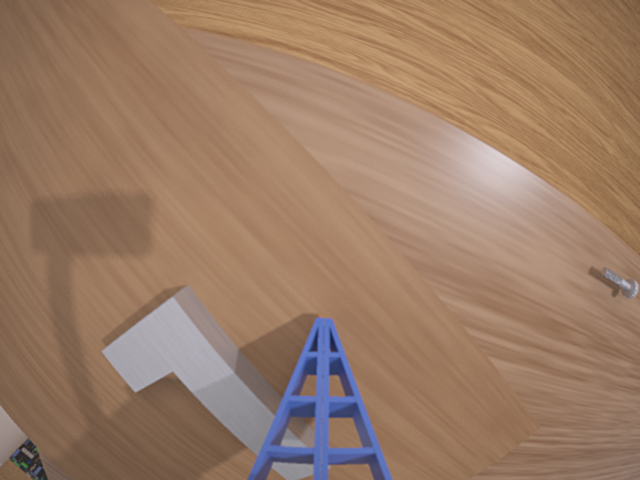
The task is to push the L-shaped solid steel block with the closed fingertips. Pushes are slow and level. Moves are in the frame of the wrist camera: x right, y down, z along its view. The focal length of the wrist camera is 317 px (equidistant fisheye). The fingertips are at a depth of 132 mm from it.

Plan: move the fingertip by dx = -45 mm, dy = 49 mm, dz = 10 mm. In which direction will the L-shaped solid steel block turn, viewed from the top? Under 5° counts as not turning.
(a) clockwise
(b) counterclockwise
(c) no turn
a
